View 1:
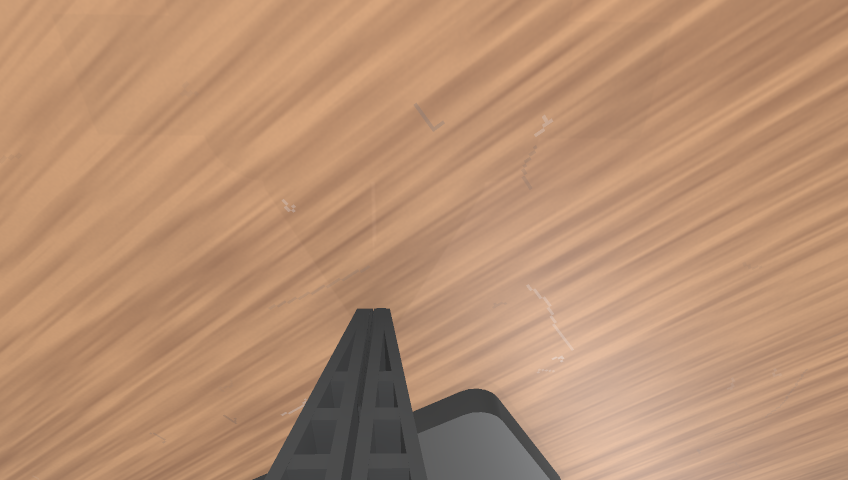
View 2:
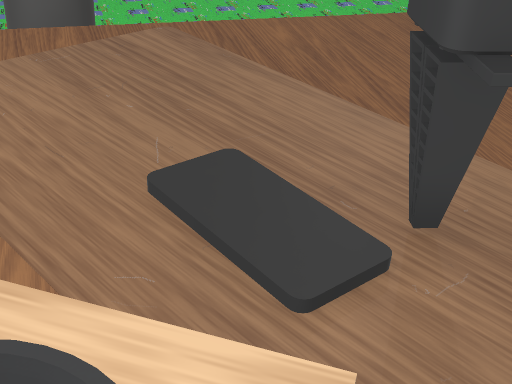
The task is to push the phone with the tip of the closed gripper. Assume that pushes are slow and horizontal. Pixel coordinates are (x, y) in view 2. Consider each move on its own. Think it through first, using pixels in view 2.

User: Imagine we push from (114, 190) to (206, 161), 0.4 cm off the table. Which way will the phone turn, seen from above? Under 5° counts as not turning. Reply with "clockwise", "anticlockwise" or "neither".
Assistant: Center of mass: (260, 217)
Looking along the push, its line passes 6.7 cm left of the center of mass.
Pushing on the left turns it clockwise.
Answer: clockwise

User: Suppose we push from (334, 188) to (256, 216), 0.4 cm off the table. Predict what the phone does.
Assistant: Center of mass: (260, 217)
Looking along the push, its line passes 0.1 cm right of the center of mass.
That leaves almost no lever to turn it.
Answer: It slides along with almost no turn.

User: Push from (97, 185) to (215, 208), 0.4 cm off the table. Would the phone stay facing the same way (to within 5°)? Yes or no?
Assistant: Center of mass: (260, 217)
The line of the push goes through the center of mass.
The fingertip meets that side 54° from head-on, so it slides along it, and the force ends up left of the center of mass.
That turns it clockwise.
Answer: No

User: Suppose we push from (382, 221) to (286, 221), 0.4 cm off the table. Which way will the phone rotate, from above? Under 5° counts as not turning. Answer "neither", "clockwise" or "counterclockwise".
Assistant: Center of mass: (260, 217)
Looking along the push, its line passes 0.4 cm left of the center of mass.
The fingertip meets that side 35° from head-on, so it slides along it, and the force ends up left of the center of mass.
That turns it clockwise.
Answer: clockwise

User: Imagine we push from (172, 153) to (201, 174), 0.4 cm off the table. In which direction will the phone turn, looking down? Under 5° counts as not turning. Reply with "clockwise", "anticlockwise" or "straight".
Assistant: Center of mass: (260, 217)
Looking along the push, its line passes 0.1 cm right of the center of mass.
That leaves almost no lever to turn it.
Answer: straight
